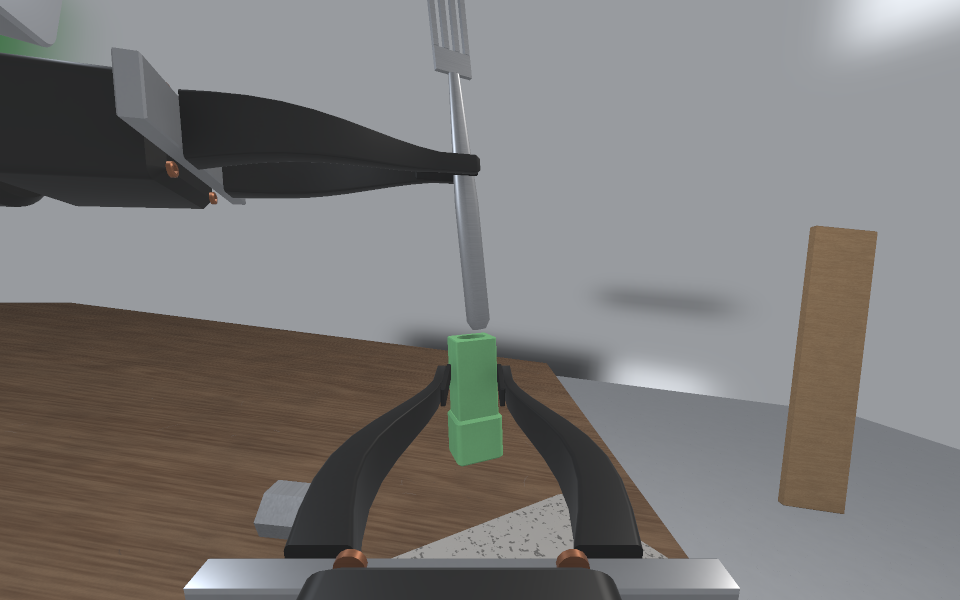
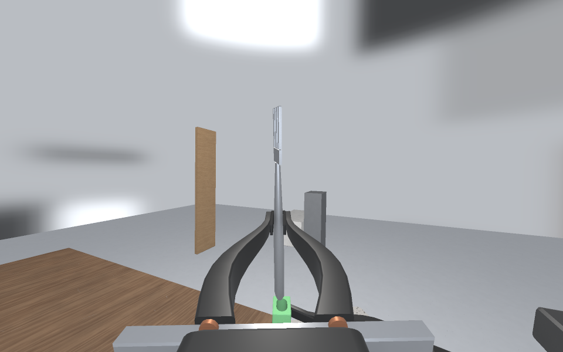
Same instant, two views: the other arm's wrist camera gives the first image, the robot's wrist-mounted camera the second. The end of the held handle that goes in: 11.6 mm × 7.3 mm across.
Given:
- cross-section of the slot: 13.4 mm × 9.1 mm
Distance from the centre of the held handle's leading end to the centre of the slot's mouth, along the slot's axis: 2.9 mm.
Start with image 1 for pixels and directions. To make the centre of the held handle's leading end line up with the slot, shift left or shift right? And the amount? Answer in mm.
3.9 mm left

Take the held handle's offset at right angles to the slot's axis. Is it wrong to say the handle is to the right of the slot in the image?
No

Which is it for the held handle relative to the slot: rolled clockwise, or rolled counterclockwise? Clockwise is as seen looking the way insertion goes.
counterclockwise

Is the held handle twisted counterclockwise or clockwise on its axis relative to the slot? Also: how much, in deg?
13.0° counterclockwise

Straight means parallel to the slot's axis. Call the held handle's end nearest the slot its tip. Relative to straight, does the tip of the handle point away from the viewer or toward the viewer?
toward

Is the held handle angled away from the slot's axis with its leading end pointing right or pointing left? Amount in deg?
3.6° right

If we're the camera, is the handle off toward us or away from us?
away from us

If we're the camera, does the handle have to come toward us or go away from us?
toward us

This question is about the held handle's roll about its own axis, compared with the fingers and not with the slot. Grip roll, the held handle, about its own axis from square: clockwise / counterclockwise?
counterclockwise
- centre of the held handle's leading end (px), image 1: x=479, y=328
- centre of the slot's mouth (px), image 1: x=471, y=336
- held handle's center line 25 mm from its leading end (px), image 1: x=473, y=276
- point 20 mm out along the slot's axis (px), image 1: x=469, y=293
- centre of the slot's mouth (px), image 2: x=281, y=304
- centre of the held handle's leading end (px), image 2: x=279, y=297
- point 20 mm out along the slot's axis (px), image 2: x=282, y=283
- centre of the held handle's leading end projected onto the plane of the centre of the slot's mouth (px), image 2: x=279, y=299
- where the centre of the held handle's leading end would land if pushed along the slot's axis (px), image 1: x=479, y=334
